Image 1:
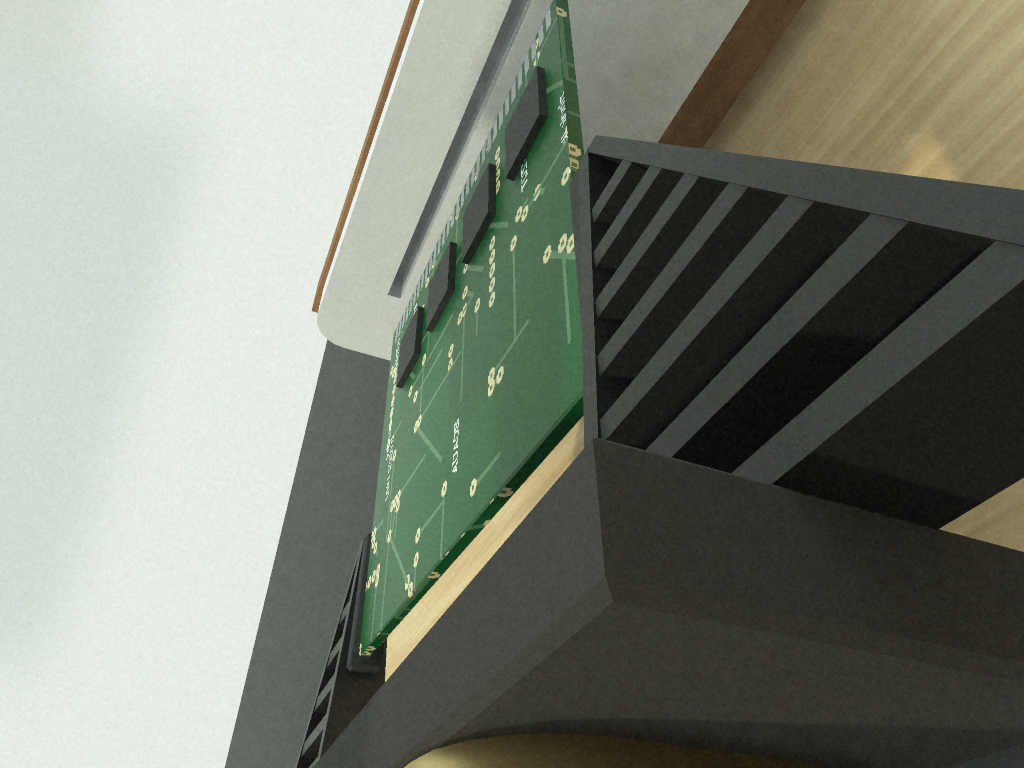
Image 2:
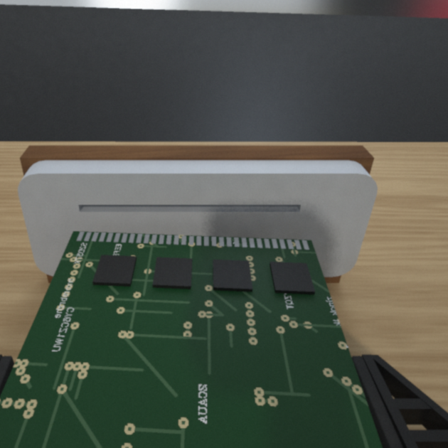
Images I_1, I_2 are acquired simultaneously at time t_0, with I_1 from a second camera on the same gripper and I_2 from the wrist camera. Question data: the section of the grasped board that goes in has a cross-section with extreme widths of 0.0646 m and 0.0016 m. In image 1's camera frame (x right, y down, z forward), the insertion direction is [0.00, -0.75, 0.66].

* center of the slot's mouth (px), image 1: (456, 152)
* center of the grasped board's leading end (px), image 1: (462, 200)
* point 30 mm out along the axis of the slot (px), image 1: (445, 283)
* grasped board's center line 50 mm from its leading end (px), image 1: (449, 509)
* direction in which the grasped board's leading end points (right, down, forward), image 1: [-0.01, -0.80, 0.60]
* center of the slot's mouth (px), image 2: (189, 208)
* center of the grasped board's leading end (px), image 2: (190, 237)
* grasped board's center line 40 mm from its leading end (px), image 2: (183, 379)
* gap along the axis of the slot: 11.4 mm
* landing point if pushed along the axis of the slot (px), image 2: (189, 212)
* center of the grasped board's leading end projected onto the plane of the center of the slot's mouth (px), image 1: (465, 156)
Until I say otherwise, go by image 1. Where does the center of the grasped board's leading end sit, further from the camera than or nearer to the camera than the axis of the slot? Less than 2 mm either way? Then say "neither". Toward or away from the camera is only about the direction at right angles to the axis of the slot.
neither
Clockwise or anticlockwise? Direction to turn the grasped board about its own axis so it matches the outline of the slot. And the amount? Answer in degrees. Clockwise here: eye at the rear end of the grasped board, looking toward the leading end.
0 degrees
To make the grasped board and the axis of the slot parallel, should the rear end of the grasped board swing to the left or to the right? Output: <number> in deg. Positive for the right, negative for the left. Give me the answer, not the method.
-1
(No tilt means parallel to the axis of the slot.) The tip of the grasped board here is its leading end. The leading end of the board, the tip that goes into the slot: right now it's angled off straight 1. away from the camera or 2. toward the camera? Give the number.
2
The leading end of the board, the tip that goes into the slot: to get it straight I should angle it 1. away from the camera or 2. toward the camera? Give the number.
1
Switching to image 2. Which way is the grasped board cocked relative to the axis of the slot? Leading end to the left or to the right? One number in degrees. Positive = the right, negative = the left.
3
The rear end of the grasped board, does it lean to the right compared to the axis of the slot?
no
